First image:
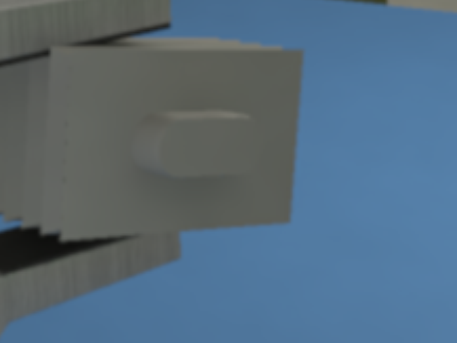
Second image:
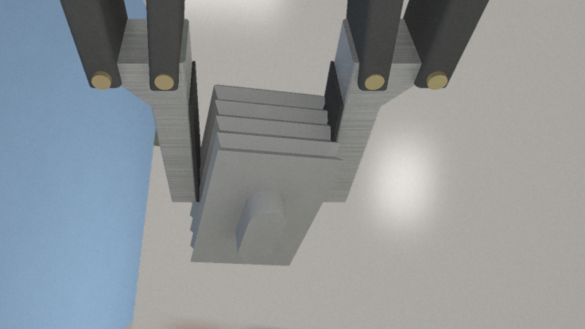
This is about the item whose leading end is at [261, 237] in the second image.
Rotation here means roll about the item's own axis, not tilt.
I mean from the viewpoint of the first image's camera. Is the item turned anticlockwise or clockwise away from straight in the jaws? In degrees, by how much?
Clockwise, 11 degrees
